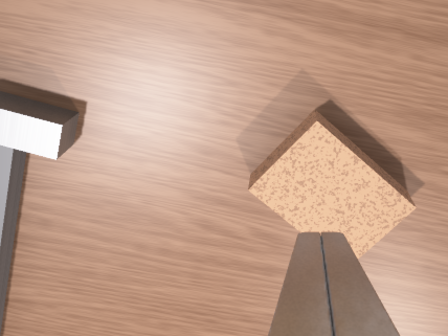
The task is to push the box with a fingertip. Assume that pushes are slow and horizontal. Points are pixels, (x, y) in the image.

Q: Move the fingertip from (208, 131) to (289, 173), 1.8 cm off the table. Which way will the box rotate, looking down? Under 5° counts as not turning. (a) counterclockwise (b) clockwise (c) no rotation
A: c
